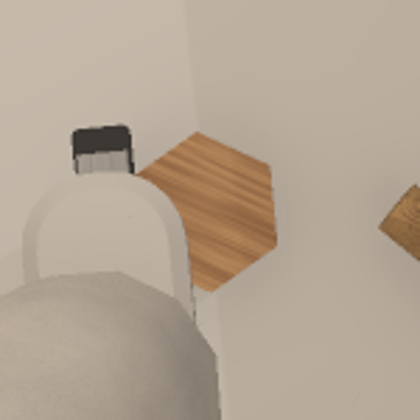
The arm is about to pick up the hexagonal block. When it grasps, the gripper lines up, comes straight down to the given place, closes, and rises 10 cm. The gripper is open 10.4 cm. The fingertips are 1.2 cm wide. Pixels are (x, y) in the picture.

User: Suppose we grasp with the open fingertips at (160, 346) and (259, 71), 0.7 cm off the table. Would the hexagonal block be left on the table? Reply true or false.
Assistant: false
